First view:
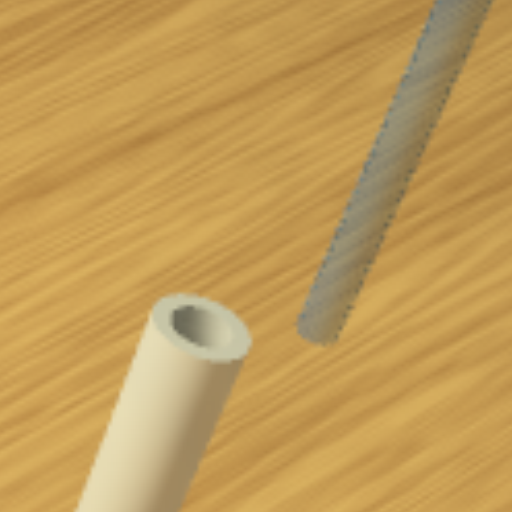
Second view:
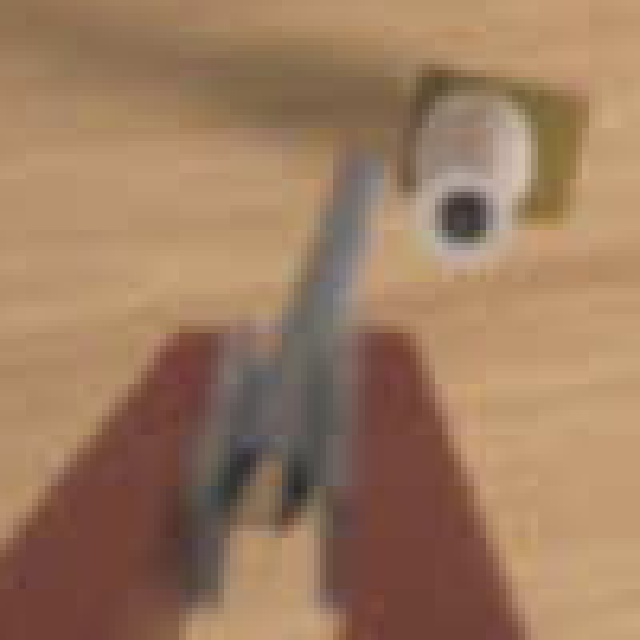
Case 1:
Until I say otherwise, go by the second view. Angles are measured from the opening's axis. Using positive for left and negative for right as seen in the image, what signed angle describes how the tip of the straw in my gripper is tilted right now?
2°

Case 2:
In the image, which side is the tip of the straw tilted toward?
Left

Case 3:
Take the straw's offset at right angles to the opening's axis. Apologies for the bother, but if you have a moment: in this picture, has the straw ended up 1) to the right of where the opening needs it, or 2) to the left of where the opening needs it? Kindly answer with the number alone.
2

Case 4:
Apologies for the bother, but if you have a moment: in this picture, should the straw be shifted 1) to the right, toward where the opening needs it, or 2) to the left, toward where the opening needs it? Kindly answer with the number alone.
1

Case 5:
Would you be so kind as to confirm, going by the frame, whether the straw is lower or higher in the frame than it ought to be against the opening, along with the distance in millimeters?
Higher, 5 mm

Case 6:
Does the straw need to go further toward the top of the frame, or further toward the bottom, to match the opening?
Further toward the bottom

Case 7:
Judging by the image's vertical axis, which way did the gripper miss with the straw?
Up
